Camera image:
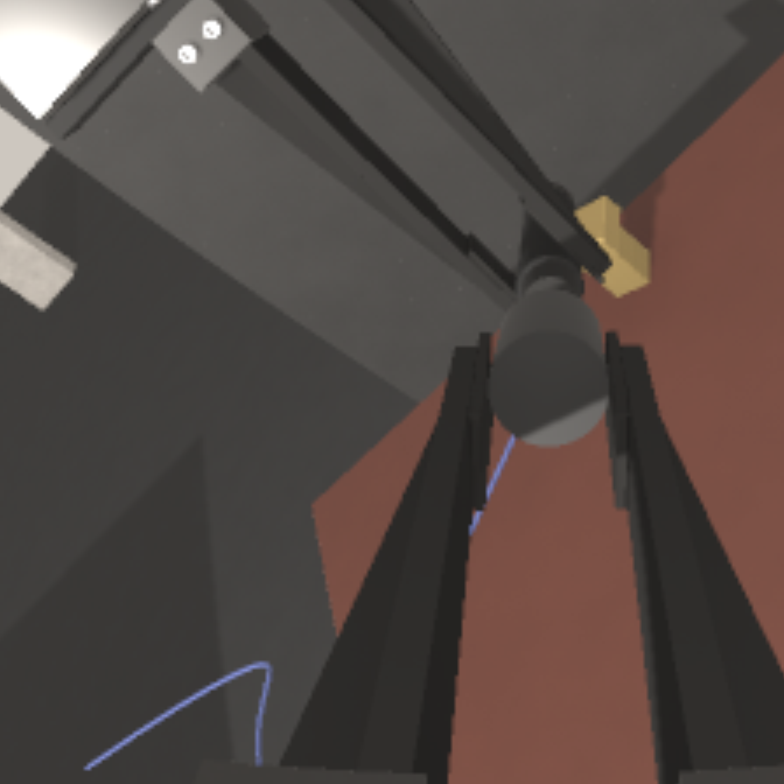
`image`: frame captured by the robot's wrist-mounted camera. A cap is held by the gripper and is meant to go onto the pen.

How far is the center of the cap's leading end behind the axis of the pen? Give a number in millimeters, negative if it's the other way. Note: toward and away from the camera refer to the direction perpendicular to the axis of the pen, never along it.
-10
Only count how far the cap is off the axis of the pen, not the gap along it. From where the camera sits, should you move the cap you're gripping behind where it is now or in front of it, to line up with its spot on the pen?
Behind
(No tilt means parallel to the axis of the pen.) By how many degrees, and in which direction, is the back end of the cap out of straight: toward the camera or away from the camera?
4.7°, toward the camera
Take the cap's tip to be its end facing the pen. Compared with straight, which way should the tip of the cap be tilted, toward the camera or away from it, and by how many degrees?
Toward the camera, 4.7°
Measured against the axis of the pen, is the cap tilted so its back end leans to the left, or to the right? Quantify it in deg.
Left, 0.6°
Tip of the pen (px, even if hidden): (550, 312)
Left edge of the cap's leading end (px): (499, 338)
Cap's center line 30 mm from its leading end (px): (548, 384)
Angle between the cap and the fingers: 10.4°
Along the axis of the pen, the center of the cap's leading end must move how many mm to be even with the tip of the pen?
Hard to tell at this size: about 40 to 66 mm. A closer look would settle it.
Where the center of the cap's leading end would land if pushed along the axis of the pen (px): (549, 267)
